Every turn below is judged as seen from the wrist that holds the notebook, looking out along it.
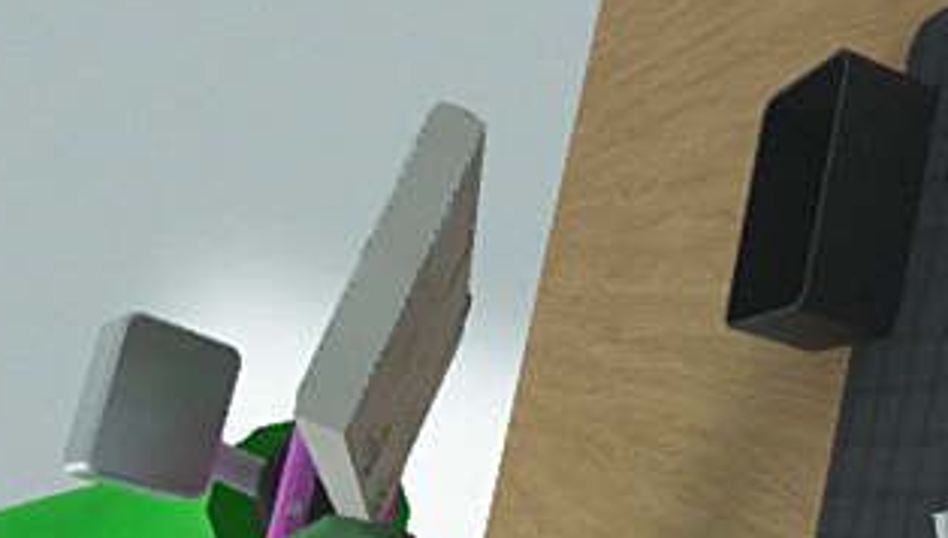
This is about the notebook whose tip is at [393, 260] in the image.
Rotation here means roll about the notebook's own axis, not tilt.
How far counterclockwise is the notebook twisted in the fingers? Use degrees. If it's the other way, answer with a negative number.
10

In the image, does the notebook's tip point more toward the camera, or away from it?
toward
